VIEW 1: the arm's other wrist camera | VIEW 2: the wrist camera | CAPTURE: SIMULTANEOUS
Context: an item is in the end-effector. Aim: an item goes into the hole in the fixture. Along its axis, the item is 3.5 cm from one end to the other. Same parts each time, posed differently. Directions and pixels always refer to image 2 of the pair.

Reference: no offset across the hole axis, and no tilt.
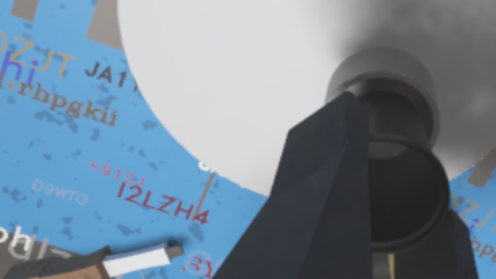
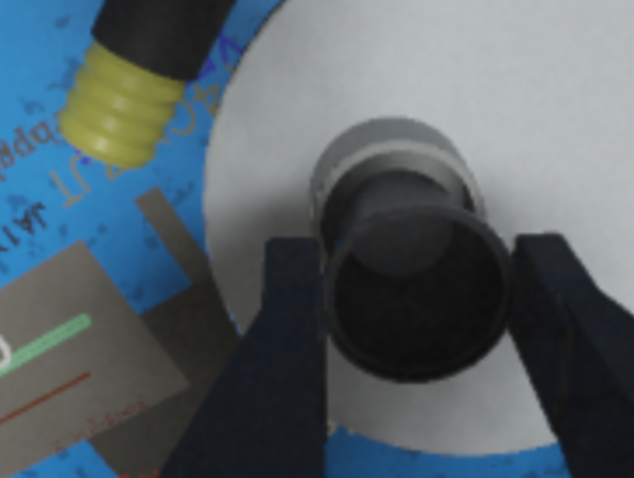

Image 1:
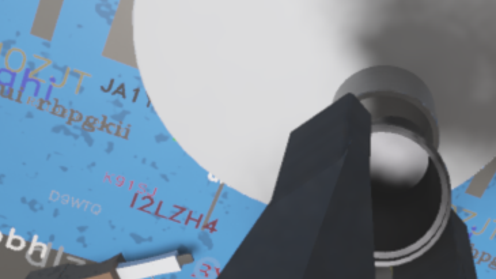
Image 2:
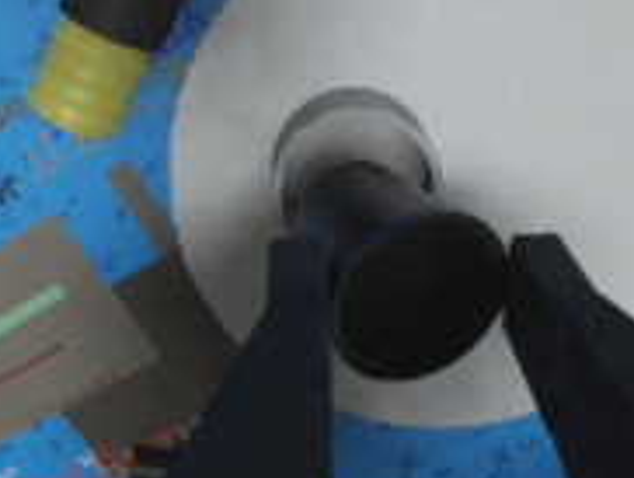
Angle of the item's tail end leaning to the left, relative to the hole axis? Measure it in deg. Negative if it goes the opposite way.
-17
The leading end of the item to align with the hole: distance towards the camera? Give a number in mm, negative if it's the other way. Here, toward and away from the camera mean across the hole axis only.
2
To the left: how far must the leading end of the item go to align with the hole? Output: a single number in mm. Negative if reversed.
-2
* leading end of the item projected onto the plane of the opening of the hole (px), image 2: [350, 201]
